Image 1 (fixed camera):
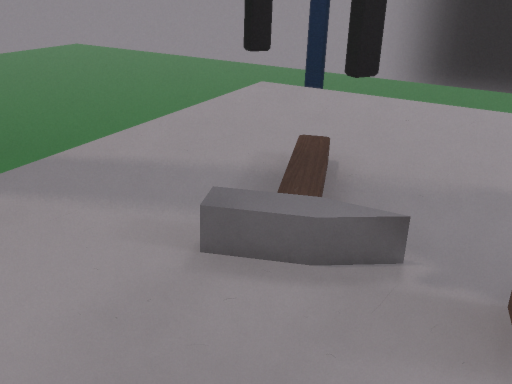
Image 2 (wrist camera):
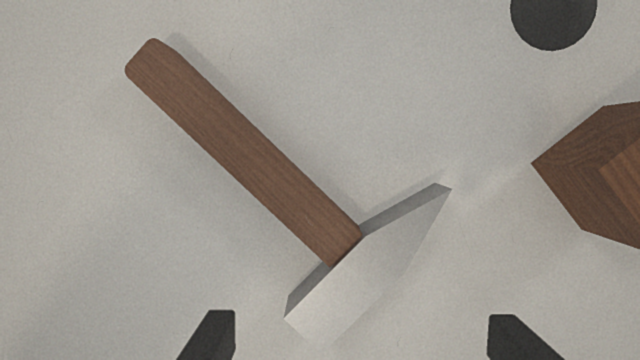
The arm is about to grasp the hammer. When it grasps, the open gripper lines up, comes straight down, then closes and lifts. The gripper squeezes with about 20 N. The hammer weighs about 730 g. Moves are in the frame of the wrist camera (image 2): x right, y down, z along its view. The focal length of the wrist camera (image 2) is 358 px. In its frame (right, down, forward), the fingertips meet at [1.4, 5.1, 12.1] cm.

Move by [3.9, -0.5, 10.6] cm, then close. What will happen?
A finger hits the hammer on the way in.
